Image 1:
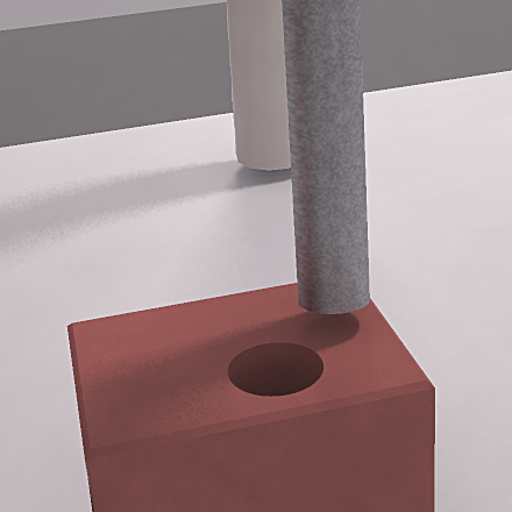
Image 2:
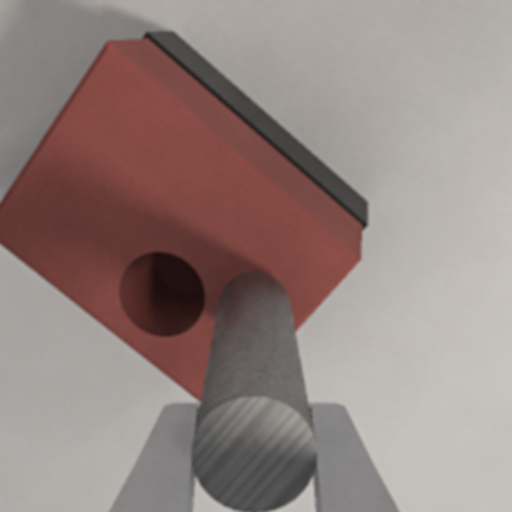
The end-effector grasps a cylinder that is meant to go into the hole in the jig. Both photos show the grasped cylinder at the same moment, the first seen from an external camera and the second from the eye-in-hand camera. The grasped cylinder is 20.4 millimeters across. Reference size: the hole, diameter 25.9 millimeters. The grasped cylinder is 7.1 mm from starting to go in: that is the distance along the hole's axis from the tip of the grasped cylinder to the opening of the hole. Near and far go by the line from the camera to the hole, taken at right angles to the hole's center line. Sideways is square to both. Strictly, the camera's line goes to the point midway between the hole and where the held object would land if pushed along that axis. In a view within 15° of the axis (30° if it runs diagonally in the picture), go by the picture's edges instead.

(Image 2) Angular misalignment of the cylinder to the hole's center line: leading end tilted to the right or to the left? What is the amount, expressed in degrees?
4 degrees left
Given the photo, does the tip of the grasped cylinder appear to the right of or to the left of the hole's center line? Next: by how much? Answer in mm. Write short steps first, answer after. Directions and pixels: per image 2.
Leading end at (254, 307), hole at (161, 295)
Gap along the axis ≈ 7.1 mm
Pushed straight in, it lands at (257, 300)
Its miss has a component of 84.8 px to the right
Scale that way ≈ 3.44 px/mm
Offset = 84.8 / 3.44 = 24.7 mm
Answer: 24.7 mm right
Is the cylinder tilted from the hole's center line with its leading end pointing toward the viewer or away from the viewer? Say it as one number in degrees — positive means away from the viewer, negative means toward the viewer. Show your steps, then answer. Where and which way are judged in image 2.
Leading end at (254, 307)
50 mm back along its center line: (254, 355)
If it were straight, that would be at (228, 372)
The difference has a component of 26.7 px toward the viewer
At about 4.06 px/mm, that's 26.7 / 4.06 = 6.6 mm
Its rear end leans asin(6.6 / 50) = 8° that way, so its leading end points away from the viewer
Answer: 8
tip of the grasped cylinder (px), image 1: (333, 300)
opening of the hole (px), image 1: (275, 368)
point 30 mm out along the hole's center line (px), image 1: (268, 269)
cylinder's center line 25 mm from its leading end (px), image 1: (330, 216)
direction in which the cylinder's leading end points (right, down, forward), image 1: [0.06, 0.96, 0.29]
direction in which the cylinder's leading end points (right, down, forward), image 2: [0.00, -0.32, 0.95]
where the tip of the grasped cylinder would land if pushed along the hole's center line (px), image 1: (334, 321)
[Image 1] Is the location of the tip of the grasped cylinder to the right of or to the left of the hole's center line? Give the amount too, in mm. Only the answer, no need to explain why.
17.2 mm right
